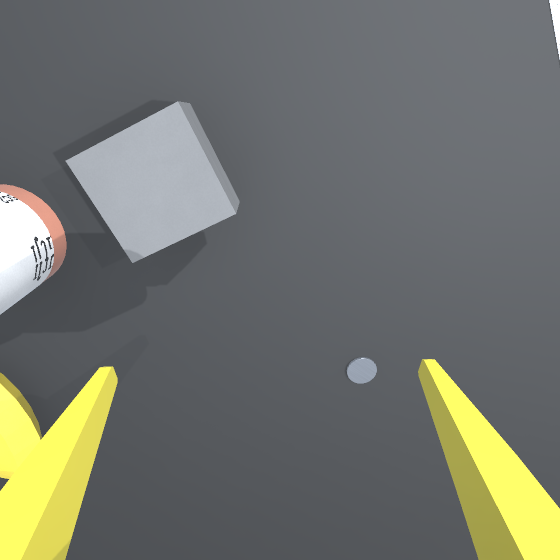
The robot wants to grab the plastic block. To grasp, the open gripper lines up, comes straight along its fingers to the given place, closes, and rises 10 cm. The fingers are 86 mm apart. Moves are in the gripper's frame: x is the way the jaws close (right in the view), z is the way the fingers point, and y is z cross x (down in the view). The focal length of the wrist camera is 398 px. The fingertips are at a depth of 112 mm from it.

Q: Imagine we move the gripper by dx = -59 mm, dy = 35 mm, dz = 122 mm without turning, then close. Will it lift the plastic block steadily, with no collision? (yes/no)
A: no
